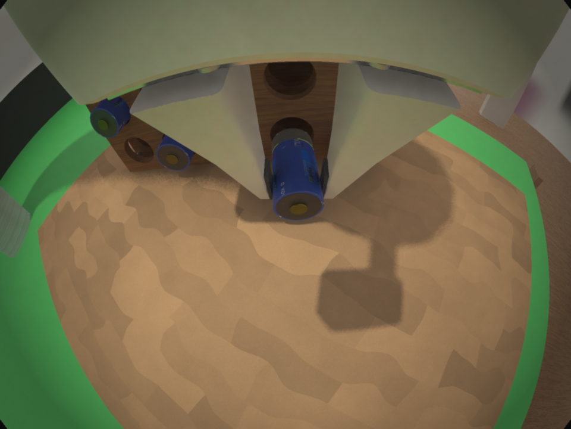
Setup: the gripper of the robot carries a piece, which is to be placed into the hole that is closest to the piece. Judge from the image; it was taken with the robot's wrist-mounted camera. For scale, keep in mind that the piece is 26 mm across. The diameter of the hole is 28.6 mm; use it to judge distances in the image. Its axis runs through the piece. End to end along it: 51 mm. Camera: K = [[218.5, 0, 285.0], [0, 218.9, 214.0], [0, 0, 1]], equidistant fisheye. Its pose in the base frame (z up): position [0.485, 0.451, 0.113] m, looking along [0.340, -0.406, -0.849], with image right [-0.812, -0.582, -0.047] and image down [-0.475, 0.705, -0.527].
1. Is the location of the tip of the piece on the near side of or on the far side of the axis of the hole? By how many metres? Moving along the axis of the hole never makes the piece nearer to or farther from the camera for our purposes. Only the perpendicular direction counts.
far side, 0.0040 m
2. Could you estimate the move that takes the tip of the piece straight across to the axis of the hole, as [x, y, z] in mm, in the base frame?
[-0.1, -0.1, 4.0]
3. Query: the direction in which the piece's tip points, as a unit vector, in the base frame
[0.62, -0.78, -0.01]
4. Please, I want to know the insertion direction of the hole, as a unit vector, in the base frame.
[0.56, -0.83, 0.00]
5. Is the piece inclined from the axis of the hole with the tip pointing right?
no
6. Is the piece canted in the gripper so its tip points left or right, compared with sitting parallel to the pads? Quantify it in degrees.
left, 4°
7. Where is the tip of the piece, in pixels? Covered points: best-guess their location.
(291,144)
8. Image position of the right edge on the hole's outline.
(313,135)
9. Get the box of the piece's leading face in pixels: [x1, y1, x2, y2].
[271, 127, 311, 158]
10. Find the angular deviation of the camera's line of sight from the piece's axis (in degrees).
39°
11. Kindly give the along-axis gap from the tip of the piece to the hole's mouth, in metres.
0.0045 m
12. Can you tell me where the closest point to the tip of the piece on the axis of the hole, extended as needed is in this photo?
(292,139)
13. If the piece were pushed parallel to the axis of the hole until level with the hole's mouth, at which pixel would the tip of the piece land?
(291,139)
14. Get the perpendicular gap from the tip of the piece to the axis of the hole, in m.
0.0040 m
